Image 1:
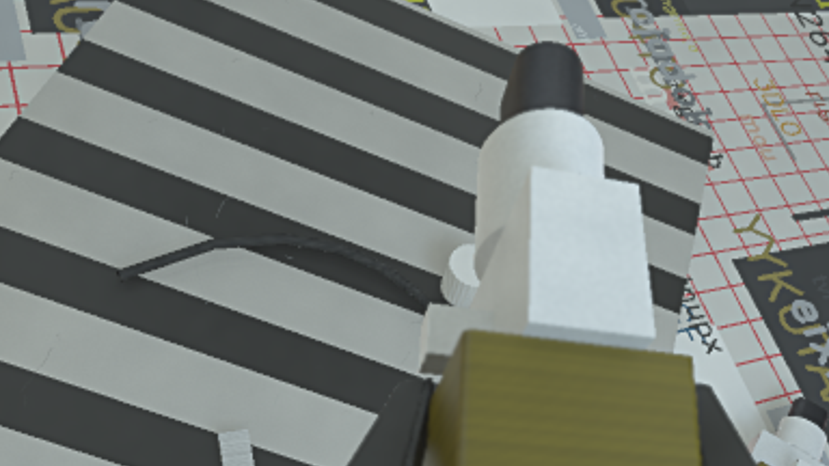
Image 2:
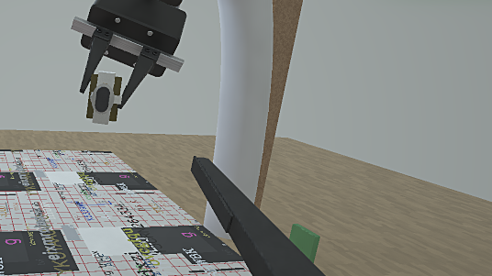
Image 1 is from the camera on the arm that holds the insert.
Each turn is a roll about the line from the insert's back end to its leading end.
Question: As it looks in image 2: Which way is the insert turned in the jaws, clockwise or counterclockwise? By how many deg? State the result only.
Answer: Counterclockwise, 16°

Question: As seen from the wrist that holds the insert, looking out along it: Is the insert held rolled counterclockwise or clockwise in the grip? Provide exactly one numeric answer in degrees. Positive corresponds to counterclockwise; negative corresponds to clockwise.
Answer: -16

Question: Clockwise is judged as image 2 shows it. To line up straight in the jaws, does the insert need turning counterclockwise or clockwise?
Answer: Clockwise
